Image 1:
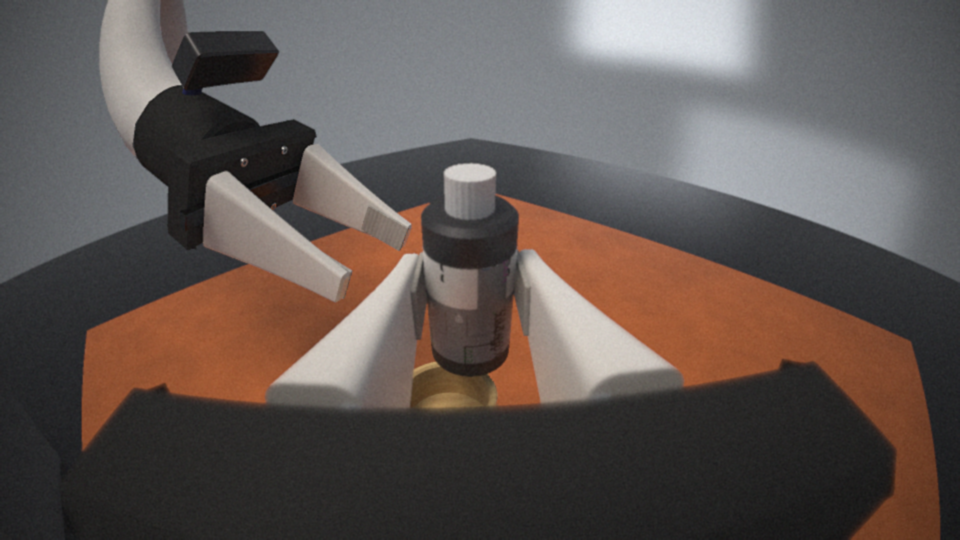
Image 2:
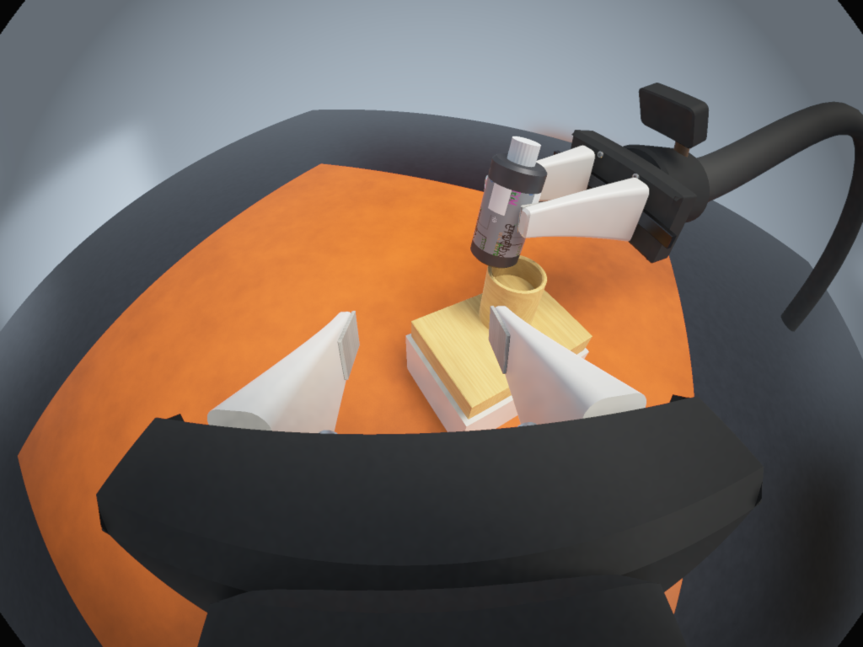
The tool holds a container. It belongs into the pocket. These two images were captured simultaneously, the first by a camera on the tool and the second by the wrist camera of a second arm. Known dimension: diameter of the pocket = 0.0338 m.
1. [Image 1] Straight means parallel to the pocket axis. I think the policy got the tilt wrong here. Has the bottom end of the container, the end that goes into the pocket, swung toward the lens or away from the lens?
away
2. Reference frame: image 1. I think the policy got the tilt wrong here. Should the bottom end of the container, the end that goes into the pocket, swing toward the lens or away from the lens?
toward
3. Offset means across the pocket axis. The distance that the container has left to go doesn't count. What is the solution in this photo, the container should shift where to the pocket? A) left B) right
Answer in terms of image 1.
A
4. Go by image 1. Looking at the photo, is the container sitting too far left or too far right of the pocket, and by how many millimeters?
Too far right, 10.2 mm
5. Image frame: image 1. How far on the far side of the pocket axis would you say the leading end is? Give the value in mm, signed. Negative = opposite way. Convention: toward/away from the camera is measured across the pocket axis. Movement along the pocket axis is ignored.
13.9
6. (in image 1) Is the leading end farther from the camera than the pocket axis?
Yes
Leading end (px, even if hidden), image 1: (470, 351)
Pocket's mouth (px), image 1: (446, 392)
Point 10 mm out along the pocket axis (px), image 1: (444, 373)
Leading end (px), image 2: (493, 255)
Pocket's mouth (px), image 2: (517, 272)
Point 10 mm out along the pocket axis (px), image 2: (520, 259)
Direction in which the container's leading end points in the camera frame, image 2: [-0.14, 0.69, 0.71]
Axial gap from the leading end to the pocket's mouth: 9.2 mm
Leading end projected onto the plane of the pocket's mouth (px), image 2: (491, 266)
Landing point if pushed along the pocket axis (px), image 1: (470, 368)
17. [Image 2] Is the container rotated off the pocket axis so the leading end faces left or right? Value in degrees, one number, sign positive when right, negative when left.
-5
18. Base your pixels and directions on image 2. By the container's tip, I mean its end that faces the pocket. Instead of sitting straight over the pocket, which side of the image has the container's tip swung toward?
Left
